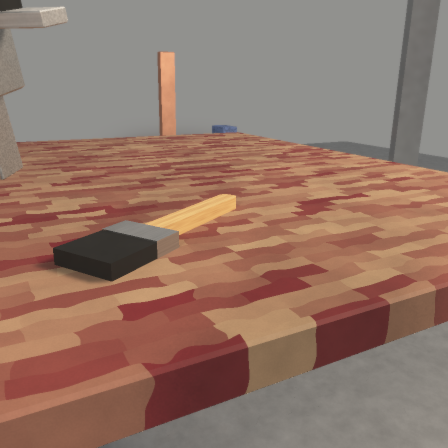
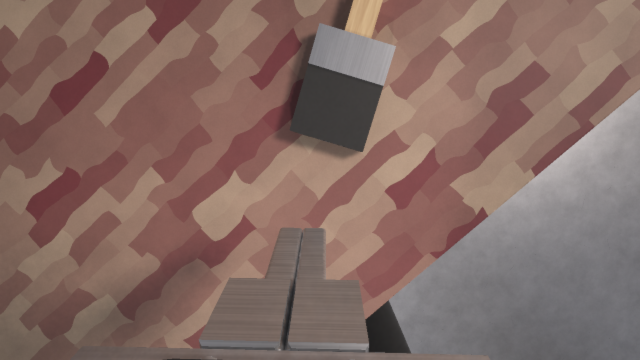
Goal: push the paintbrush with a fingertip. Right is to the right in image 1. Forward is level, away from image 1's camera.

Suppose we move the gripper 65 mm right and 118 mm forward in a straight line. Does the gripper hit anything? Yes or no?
No
